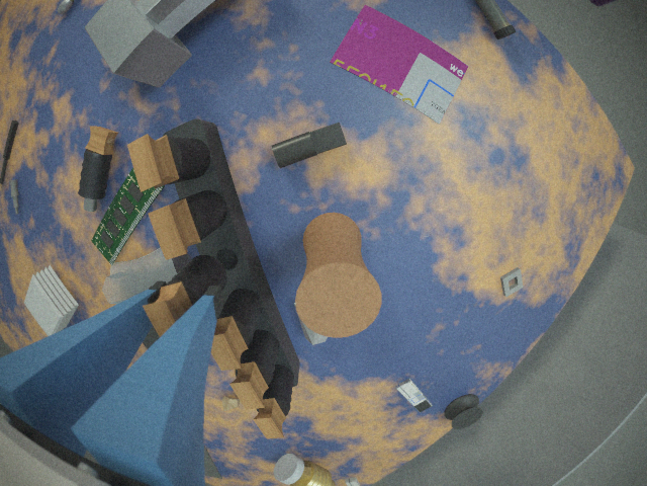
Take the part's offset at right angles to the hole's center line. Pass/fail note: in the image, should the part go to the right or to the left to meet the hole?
To the right

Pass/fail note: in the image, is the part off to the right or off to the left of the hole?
Off to the left
